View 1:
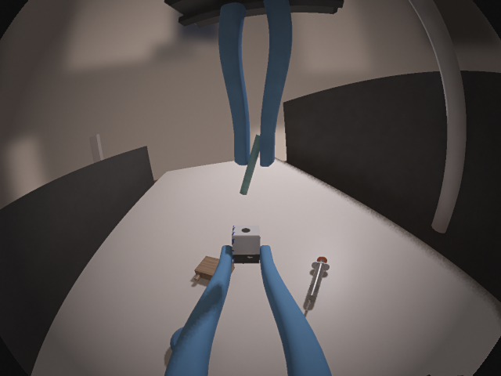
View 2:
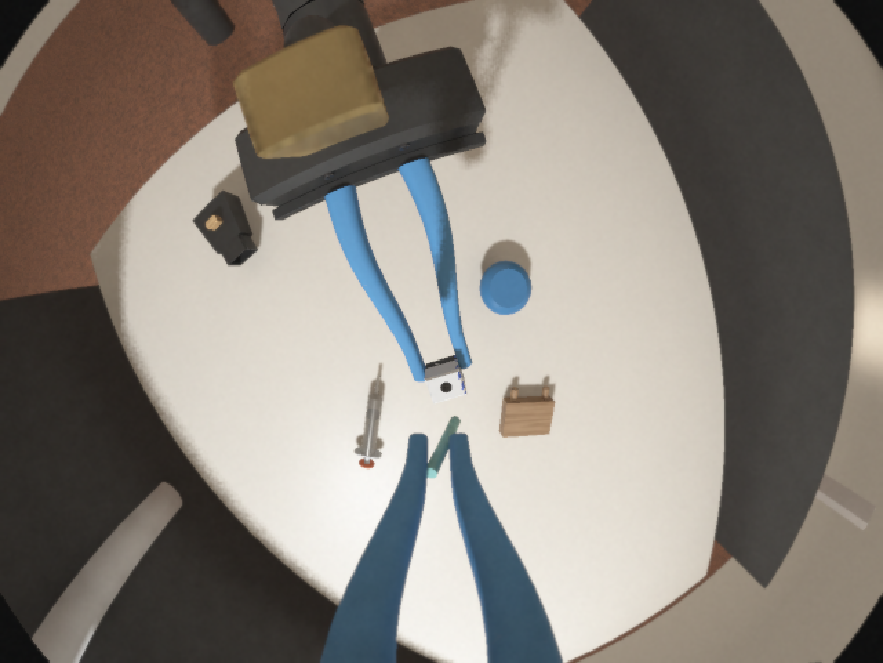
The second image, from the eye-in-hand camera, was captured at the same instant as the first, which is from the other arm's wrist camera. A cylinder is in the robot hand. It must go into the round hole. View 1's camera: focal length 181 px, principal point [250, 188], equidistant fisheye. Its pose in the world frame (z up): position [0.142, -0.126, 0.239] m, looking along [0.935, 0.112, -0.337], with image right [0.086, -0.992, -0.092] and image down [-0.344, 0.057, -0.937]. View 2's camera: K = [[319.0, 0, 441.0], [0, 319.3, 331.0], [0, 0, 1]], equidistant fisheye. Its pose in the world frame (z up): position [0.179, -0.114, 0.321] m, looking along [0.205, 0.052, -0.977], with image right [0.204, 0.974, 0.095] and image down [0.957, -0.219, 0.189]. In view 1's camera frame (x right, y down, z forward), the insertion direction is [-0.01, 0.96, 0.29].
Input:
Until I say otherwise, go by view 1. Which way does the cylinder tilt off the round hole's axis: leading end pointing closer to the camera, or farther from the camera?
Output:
farther
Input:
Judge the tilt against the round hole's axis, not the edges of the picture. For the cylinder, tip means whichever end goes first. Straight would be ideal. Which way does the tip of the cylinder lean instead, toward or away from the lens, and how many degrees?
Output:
Away from the lens, 6°
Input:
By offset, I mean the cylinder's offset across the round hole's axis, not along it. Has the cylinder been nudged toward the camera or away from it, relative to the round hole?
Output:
Away from it
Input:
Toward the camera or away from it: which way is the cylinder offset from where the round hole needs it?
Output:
Away
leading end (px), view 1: [243, 193]
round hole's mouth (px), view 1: [245, 230]
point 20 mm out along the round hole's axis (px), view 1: [245, 200]
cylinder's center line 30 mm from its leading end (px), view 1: [256, 146]
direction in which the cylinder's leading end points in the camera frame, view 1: [-0.27, 0.89, 0.37]
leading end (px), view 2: [455, 420]
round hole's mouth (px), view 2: [446, 387]
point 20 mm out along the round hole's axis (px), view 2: [447, 406]
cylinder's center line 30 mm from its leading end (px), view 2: [435, 461]
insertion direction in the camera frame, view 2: [-0.01, -0.26, 0.97]
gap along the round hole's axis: 23 mm
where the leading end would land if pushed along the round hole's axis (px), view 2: [453, 397]
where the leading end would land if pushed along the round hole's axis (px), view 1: [243, 225]
